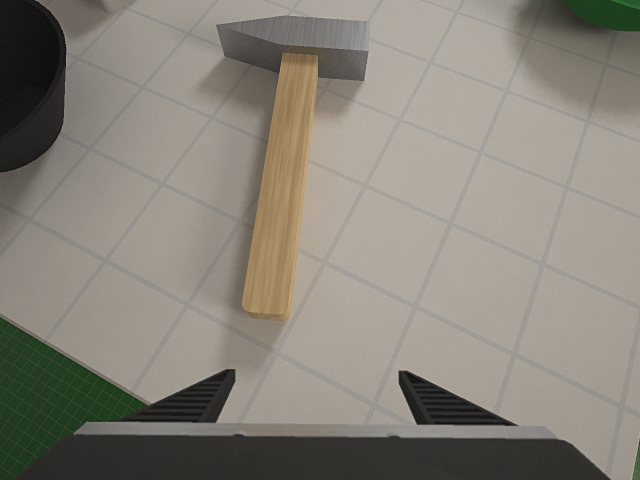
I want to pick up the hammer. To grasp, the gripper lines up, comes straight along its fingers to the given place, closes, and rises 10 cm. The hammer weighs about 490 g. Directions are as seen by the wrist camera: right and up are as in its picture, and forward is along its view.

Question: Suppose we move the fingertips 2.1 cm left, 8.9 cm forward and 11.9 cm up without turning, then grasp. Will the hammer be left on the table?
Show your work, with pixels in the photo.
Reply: Open fingertips: [232, 126] and [333, 127]
Their height above the table: 2.5 cm
Way in: clear.
Between the pads: nothing. They close 0.5 cm short of it.
Answer: Yes

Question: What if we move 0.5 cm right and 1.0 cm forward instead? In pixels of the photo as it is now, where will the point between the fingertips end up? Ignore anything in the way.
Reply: [329, 367]

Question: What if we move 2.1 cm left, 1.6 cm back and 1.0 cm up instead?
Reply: [253, 361]

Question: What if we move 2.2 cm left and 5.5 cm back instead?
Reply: [222, 457]

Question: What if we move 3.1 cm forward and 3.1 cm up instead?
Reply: [317, 283]
